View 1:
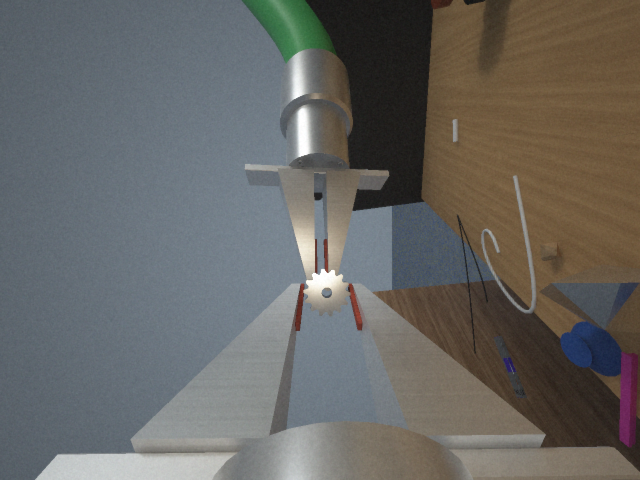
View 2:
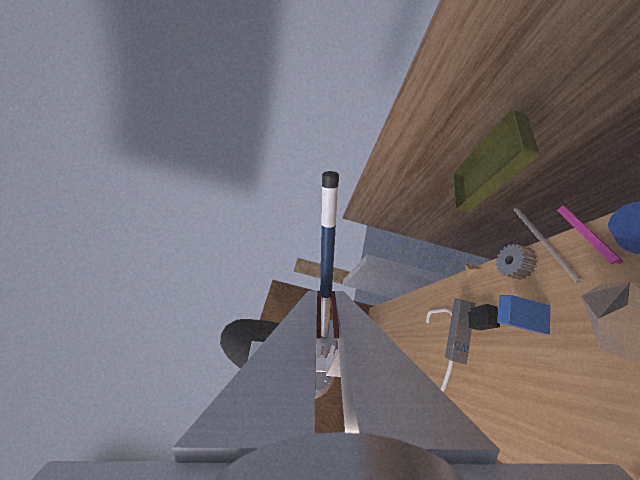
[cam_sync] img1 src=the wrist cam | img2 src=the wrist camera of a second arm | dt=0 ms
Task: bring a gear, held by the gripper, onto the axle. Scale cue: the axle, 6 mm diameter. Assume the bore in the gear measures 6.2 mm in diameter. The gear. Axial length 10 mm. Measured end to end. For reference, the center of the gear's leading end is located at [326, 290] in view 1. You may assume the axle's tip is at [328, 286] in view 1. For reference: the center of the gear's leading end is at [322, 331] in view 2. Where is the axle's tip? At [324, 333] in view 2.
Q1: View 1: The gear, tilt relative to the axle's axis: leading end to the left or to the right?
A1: Right
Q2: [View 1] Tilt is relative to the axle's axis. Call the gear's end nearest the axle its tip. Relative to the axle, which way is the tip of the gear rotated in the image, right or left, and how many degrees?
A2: Right, 6 degrees
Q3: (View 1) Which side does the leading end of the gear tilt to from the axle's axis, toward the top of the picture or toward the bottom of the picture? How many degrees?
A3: 0 deg
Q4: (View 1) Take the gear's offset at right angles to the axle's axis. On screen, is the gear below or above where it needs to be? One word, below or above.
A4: below
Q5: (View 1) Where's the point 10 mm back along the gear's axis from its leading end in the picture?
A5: [326, 292]
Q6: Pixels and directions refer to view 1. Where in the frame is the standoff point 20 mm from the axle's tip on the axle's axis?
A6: [333, 288]
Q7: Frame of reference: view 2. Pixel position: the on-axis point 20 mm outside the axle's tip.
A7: [323, 351]
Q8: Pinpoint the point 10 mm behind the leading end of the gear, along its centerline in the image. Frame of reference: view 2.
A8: [320, 340]
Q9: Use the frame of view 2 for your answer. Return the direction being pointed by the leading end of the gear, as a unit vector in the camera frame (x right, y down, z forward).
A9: [0.13, -0.84, -0.53]
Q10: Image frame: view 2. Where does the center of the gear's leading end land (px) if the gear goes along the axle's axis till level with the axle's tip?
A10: [322, 329]
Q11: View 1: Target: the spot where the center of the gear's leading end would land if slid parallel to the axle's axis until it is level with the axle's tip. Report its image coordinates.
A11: [325, 290]
